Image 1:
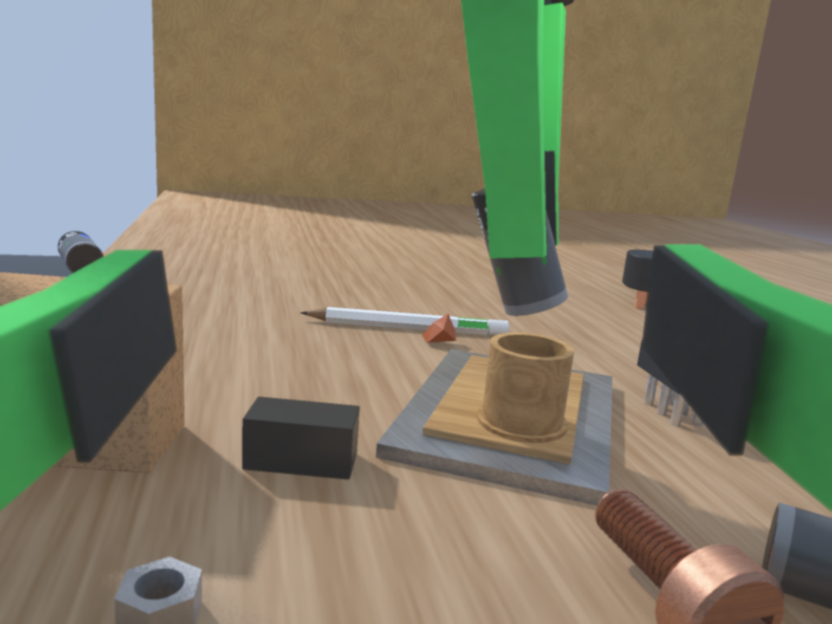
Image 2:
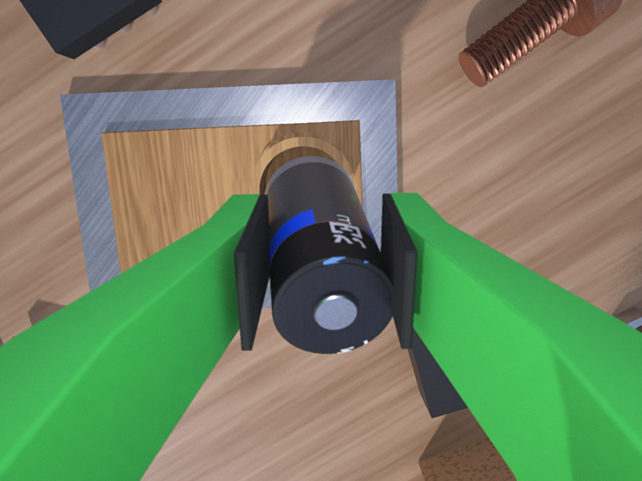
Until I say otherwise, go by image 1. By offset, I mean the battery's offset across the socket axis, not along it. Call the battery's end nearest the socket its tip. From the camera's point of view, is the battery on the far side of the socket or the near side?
The near side
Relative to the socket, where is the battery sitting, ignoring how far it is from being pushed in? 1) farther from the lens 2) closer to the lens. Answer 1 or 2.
2
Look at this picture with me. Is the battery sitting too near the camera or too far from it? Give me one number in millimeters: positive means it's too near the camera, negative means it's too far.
+1.8 mm
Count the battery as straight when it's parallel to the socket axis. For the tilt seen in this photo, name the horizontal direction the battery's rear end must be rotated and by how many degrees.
Right, 22°
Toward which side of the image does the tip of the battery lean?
Right
